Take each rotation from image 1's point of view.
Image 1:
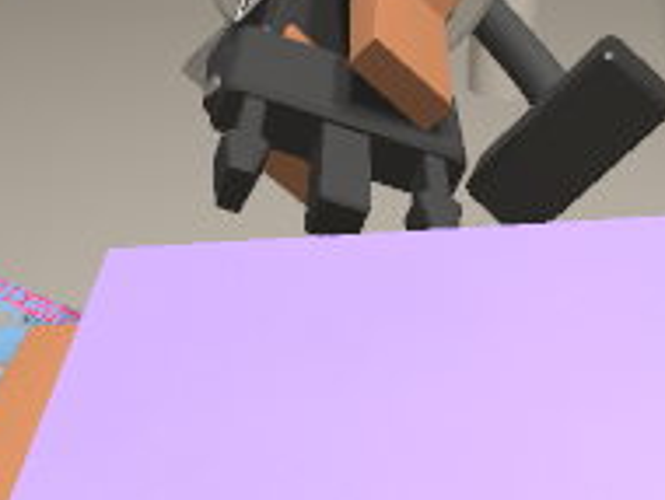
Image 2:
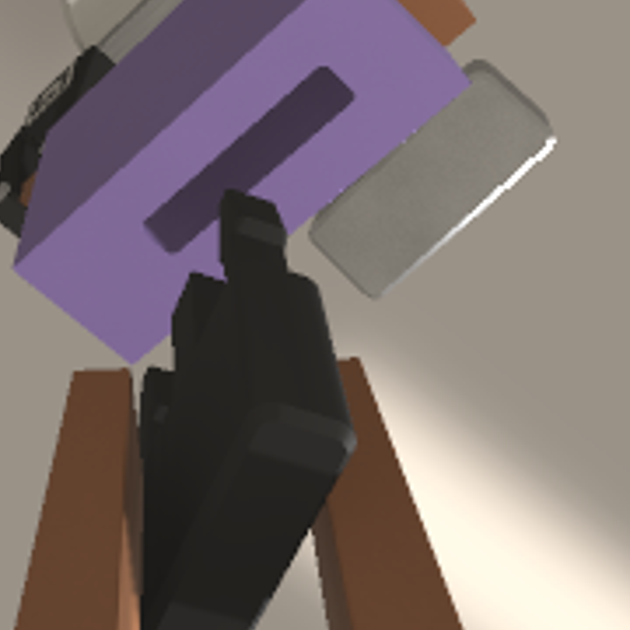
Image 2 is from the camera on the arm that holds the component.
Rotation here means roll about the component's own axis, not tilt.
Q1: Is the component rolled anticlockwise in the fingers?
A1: Yes
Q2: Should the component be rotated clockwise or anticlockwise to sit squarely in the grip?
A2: Clockwise
